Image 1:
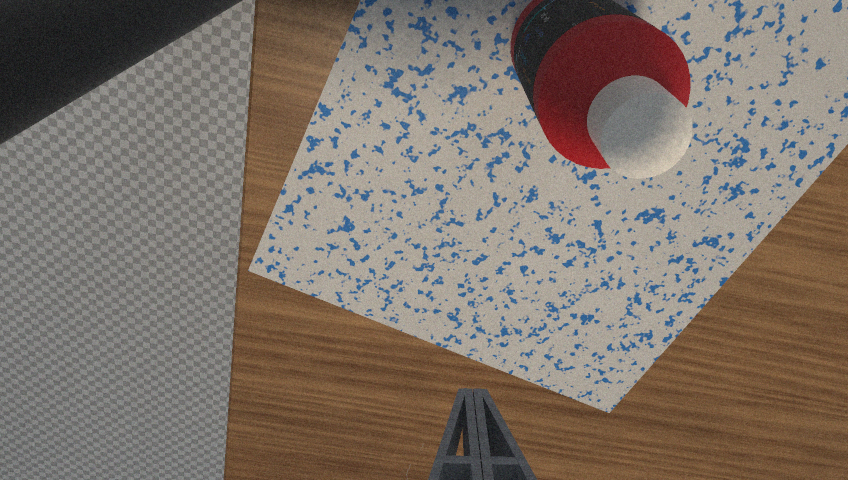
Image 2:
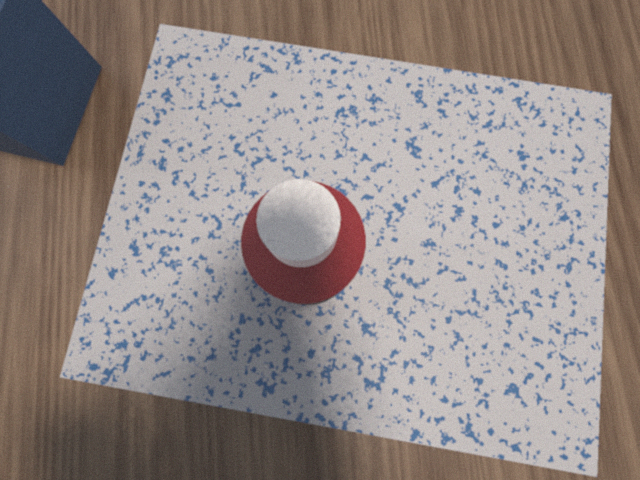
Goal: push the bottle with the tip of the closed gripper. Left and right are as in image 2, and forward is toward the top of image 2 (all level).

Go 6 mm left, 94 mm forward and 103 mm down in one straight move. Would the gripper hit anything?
No.
